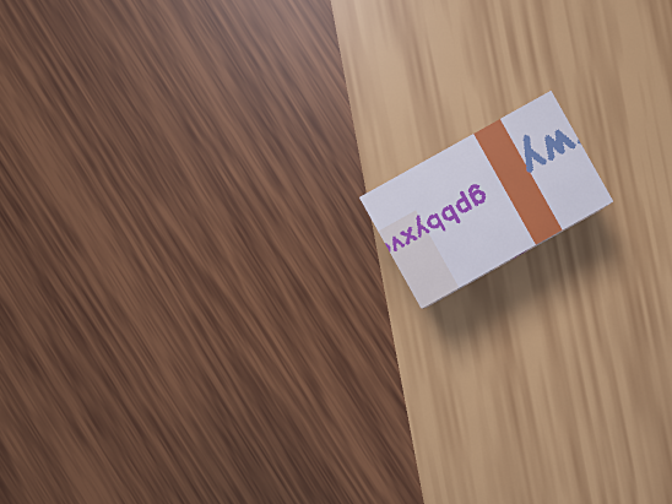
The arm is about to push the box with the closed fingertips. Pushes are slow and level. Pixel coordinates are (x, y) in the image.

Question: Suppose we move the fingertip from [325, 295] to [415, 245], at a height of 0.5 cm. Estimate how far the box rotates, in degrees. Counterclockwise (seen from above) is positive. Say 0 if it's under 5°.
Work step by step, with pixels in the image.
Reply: In the image, it goes mostly right.
The center of mass is at [485, 204].
The push's line passes through the center of mass.
Pushing right, through the center of mass, slides it with almost no turn.
Answer: 0
